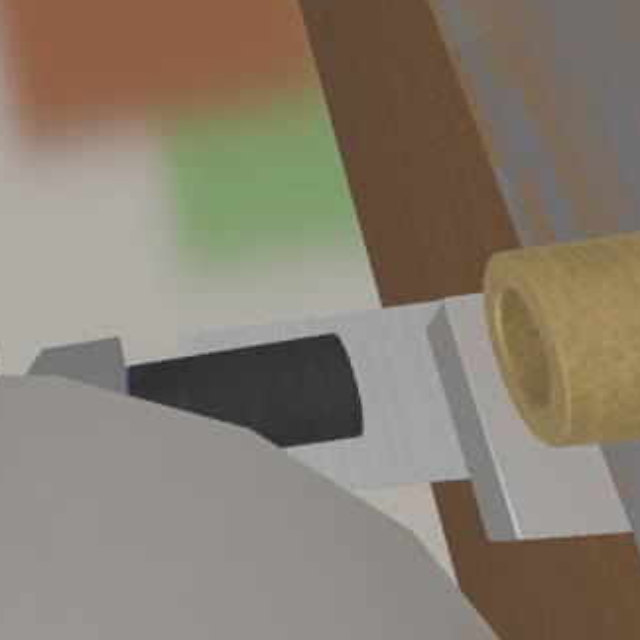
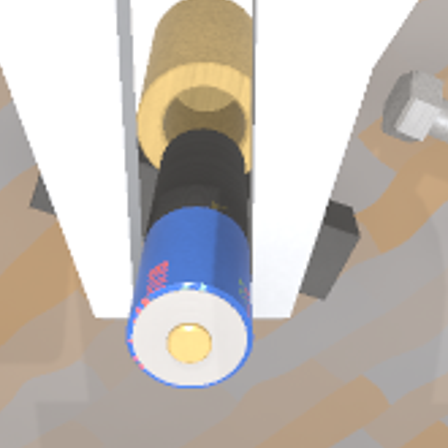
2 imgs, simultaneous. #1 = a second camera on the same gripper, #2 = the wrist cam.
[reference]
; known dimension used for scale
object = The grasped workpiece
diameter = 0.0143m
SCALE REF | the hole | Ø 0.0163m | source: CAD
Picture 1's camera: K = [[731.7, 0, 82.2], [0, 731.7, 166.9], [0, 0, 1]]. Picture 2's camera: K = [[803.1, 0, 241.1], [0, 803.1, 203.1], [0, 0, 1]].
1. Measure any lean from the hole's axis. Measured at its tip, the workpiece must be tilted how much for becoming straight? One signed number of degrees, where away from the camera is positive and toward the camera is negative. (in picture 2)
-5°

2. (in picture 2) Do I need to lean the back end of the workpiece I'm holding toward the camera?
No.
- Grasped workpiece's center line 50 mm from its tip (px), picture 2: (189, 339)
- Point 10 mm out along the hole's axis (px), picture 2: (203, 150)
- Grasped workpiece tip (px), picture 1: (348, 383)
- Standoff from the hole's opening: 24.2 mm
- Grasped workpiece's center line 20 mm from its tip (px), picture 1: (207, 405)
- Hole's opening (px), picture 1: (520, 346)

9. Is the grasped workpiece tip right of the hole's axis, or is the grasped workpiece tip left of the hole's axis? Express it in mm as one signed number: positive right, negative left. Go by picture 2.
0.0
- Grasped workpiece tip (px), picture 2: (202, 167)
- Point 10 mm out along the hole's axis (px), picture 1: (444, 355)
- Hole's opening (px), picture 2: (204, 127)
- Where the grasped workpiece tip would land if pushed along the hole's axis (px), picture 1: (532, 361)

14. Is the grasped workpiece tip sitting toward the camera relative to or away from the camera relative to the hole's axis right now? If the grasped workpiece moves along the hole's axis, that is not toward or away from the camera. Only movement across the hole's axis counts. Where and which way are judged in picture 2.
Toward

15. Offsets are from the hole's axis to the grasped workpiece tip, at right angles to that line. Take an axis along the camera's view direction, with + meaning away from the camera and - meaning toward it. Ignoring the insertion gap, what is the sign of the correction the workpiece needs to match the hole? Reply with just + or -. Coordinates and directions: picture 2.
+
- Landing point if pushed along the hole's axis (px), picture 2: (204, 109)

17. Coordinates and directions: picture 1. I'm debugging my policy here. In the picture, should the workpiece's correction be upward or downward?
Upward

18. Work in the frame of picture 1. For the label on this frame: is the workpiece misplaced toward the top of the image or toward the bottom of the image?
Bottom
